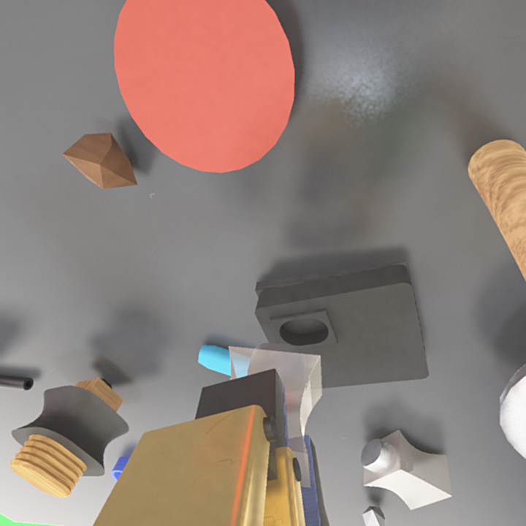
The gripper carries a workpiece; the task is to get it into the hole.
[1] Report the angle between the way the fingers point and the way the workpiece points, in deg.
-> 14.7
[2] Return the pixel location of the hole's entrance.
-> (303, 332)
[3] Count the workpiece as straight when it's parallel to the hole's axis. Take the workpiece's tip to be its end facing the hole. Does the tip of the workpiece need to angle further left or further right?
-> Further left
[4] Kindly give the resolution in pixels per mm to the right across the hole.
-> 2.5
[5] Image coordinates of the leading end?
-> (279, 355)
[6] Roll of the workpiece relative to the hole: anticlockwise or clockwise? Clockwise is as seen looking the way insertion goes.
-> clockwise
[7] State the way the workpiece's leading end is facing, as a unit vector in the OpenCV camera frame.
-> [0.22, -0.59, 0.77]
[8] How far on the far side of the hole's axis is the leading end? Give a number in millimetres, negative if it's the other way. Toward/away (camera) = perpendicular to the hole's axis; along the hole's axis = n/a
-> -6
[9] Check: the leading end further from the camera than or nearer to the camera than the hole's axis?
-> nearer
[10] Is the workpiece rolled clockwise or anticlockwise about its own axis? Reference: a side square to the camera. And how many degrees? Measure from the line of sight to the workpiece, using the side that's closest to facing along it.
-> 13.8 degrees anticlockwise
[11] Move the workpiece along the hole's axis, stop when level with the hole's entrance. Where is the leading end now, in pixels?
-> (285, 319)
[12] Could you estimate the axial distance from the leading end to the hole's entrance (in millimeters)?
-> 19
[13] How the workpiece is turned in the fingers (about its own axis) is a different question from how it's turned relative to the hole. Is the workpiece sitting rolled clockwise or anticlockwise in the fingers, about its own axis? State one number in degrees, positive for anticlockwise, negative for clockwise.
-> -14.3
